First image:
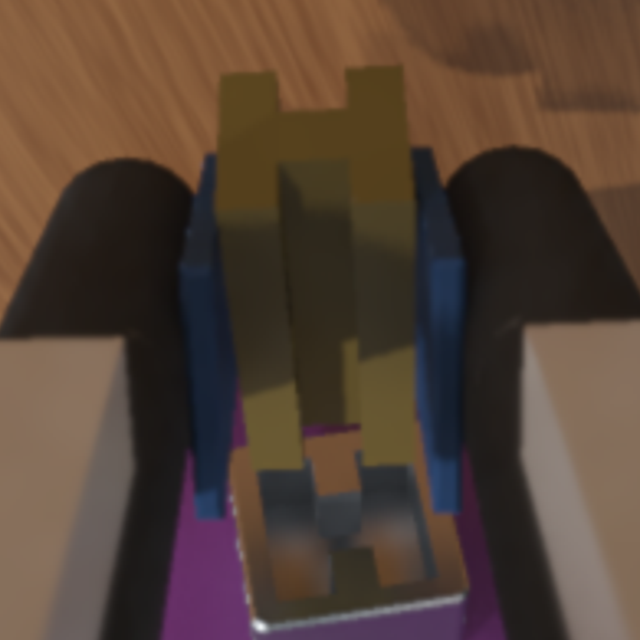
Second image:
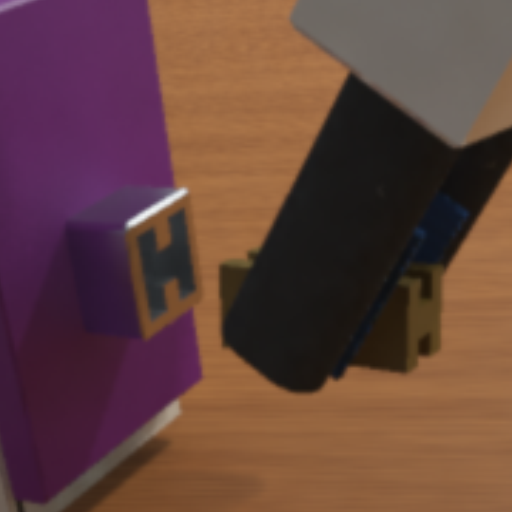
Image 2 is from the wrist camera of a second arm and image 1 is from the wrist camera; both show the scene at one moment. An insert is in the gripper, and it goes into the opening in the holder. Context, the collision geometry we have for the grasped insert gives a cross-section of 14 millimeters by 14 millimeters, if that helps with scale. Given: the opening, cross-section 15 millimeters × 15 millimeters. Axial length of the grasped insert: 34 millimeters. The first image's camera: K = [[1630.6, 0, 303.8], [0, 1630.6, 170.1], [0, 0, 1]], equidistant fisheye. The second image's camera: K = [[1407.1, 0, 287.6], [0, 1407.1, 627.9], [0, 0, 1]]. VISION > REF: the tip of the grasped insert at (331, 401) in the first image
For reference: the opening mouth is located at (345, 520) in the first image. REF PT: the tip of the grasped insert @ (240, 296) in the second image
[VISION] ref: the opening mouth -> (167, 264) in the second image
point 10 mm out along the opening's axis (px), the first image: (344, 465)
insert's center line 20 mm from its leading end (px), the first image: (321, 255)
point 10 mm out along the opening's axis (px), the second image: (217, 269)
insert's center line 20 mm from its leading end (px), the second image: (347, 309)
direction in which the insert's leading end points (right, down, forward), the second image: [-0.89, -0.21, 0.41]
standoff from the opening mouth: 13.6 mm
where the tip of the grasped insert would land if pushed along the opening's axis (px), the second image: (172, 289)
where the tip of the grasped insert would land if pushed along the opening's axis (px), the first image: (333, 480)
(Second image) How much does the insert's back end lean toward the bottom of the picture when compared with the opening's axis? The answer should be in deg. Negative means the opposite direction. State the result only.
1
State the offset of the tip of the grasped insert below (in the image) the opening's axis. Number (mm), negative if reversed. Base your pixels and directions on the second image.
4.0
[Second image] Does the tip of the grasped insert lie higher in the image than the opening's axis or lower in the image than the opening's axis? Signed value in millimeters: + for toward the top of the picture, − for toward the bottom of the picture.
-4.0
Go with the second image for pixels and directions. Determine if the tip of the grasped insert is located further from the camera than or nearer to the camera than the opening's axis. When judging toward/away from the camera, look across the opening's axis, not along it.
further
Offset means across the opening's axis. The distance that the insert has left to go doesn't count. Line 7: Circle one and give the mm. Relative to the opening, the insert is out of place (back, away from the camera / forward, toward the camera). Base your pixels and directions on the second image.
Back, away from the camera, 2.2 mm
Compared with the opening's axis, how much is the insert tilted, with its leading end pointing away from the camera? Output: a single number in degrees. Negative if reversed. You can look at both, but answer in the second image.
-2
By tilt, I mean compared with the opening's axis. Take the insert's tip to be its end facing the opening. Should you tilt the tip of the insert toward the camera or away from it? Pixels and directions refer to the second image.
away
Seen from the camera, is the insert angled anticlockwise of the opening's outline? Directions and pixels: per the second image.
No
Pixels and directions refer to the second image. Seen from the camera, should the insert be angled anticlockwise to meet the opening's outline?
Yes
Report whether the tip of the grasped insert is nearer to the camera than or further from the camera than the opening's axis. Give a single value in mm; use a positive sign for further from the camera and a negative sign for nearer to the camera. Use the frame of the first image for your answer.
4.5
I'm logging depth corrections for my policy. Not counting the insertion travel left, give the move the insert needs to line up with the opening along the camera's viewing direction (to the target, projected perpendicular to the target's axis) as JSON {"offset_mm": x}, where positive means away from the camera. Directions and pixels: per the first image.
{"offset_mm": -4.5}
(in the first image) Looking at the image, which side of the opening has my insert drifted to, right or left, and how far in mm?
Left, 1.1 mm
